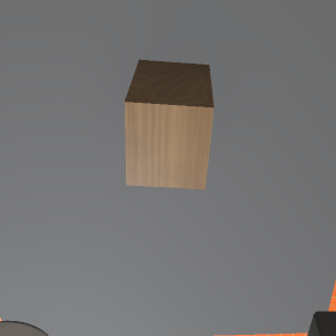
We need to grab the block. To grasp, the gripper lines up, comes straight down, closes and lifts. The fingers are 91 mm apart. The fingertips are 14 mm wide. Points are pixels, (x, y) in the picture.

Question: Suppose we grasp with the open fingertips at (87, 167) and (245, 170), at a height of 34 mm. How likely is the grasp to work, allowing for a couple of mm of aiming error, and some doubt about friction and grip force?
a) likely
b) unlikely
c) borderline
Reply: c
